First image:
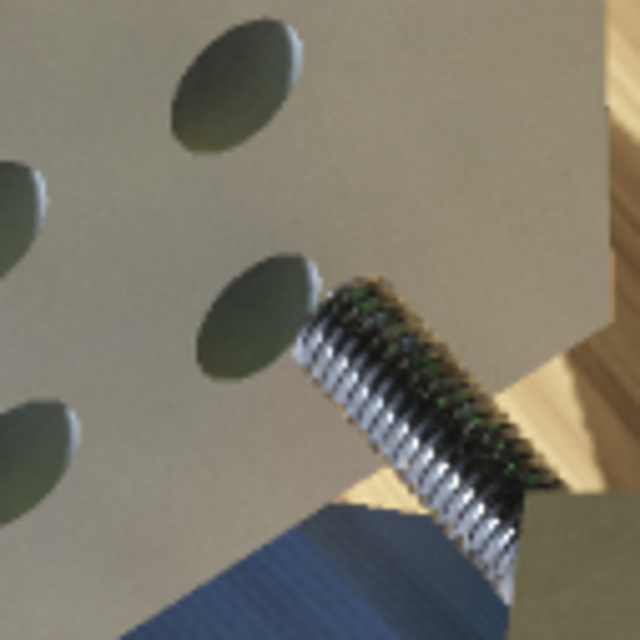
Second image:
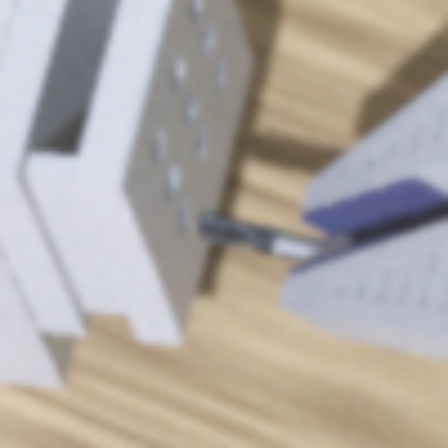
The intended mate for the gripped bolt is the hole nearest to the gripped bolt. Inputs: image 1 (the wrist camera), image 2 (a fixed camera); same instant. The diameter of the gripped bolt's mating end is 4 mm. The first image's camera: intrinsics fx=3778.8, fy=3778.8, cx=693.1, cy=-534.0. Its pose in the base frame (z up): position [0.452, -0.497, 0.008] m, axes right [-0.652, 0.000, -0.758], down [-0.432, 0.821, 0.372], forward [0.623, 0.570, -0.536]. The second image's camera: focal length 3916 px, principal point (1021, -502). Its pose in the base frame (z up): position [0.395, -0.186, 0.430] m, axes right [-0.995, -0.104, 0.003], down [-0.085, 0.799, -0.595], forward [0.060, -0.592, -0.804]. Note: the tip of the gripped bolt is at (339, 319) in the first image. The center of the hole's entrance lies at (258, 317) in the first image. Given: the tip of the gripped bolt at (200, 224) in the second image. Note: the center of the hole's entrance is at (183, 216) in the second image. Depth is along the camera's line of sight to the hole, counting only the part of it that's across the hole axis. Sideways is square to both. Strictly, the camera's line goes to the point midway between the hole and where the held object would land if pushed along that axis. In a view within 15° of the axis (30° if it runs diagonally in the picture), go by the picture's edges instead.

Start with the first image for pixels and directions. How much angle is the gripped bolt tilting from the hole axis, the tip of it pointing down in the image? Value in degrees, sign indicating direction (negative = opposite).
-4
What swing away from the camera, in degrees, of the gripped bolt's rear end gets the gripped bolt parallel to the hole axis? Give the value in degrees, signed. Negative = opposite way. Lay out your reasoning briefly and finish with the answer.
Tip at (339, 319)
10 mm back along its center line: (527, 531)
If it were straight, that would be at (529, 502)
The difference has a component of 20.9 px farther from the camera
At about 16.51 px/mm, that's 20.9 / 16.51 = 1.3 mm
Its rear end leans asin(1.3 / 10) = 7° that way, so its tip points closer to the camera
=> -7
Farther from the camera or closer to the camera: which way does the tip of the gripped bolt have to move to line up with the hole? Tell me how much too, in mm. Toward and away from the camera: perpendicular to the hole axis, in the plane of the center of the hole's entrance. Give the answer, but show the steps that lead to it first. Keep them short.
The first image: tip at (339, 319), hole at (258, 317)
The second image: tip at (200, 224), hole at (183, 216)
Let g be the gap along the axis, d the offset away from the first image's camera, and s the offset downward in the first image
s ≈ -1.8 mm
In the first image it looks 2.0 mm out along the axis: 0.81 g + 0.58 d + 0.01 s = 2.0
In the second image it looks 0.8 mm across the axis (down is positive): 1.0 d + 0.02 s = 0.8
Solving: g = 1.9 mm, d = 0.8 mm
=> 0.8 mm closer
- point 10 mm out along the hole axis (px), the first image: (443, 501)
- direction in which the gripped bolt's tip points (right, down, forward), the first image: [-0.64, -0.55, 0.54]
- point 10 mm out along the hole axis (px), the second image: (258, 223)
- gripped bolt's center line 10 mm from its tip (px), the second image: (271, 241)
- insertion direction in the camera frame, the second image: [-0.99, -0.09, 0.06]
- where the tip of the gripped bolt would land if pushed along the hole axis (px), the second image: (186, 222)
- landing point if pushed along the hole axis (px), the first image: (306, 287)
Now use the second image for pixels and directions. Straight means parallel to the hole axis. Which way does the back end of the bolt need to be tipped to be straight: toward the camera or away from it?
The back end needs to be tipped away from the camera.
